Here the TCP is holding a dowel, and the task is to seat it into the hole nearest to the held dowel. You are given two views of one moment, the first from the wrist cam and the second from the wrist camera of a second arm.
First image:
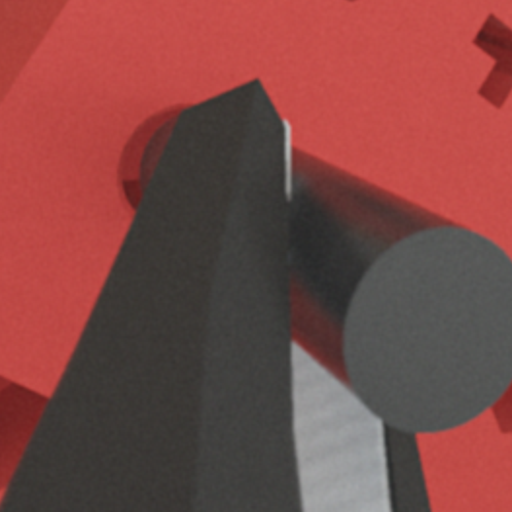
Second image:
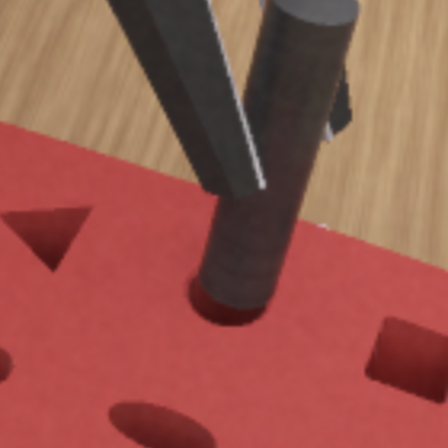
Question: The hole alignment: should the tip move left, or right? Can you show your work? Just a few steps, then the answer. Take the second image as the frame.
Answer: Tip at x=237, y=280, hole at x=228, y=292
Gap along the axis ≈ 3.0 mm
Pushed straight in, it lands at x=234, y=294
Its miss has a component of 6.7 px right
Scale that way ≈ 7.37 px/mm
Offset = 6.7 / 7.37 = 0.9 mm
Answer: left
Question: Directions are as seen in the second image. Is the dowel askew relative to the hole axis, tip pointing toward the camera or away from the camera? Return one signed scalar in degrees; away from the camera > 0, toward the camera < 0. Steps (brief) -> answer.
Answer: If it were straight, the dowel would be seen about 41° from end-on
It's seen about 49° from end-on
Its back end leans 49 - 41 = 8° away from the camera, so its tip points toward the camera
Answer: -8
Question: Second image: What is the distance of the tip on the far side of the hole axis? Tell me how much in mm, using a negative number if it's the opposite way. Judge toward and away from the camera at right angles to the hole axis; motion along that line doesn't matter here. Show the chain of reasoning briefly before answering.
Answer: The second image: tip at x=237, y=280, hole at x=228, y=292
The first image: tip at x=199, y=170, hole at x=183, y=170
Let g be the gap along the axis, d the offset away from the second image's camera, and s the offset to the right in the second image
s ≈ 0.9 mm
In the second image it looks 1.8 mm out along the axis: 0.65 g + 0.76 d = 1.8
In the first image it looks 1.2 mm out along the axis: 0.45 g - 0.84 d - 0.31 s = 1.2
Solving: g = 3.0 mm, d = -0.2 mm
Answer: -0.2
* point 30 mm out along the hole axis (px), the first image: x=340, y=302
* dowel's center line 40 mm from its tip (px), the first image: x=399, y=304
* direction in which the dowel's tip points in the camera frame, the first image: [-0.35, -0.06, 0.94]
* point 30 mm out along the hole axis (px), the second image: x=254, y=132
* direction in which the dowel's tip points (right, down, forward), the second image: [-0.11, 0.65, 0.75]
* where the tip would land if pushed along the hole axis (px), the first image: x=187, y=161
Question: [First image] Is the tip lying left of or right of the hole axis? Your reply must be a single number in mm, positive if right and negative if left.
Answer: 0.5
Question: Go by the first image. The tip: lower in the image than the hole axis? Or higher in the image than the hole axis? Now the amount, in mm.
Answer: higher, 0.8 mm
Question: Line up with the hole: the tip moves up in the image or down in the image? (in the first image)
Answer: down
